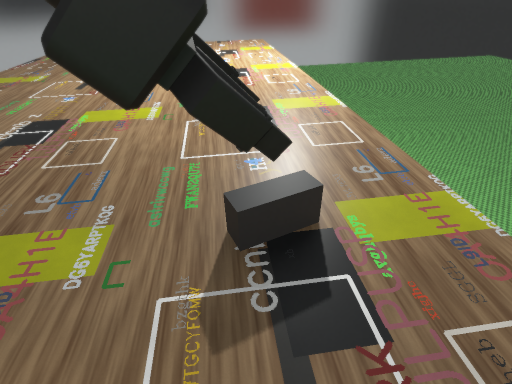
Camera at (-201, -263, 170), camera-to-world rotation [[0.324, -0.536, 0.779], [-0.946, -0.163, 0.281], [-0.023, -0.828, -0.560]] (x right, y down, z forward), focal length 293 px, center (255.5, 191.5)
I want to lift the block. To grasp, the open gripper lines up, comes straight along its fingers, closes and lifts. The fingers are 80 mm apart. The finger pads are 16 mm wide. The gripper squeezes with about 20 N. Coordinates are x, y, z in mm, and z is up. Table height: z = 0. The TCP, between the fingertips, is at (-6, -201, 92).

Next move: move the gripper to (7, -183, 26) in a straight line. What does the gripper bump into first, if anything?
The block
